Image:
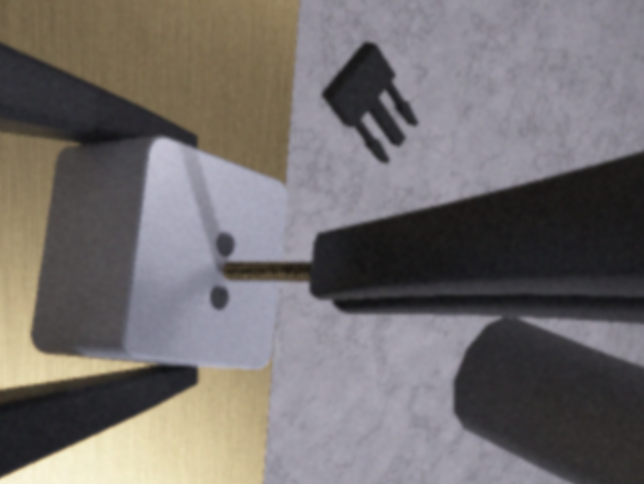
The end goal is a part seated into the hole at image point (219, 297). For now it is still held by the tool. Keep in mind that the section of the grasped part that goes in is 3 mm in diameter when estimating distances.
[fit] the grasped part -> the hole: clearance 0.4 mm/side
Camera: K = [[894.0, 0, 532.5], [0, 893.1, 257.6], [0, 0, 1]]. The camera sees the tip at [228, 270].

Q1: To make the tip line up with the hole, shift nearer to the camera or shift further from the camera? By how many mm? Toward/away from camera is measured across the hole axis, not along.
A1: Nearer, 1.1 mm
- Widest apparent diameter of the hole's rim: 26 px
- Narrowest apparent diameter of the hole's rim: 19 px
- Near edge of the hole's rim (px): [209, 297]
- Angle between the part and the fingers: 5.4°
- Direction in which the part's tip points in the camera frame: [-0.95, 0.00, 0.32]
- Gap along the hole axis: 0.6 mm
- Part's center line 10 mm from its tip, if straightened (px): [282, 269]
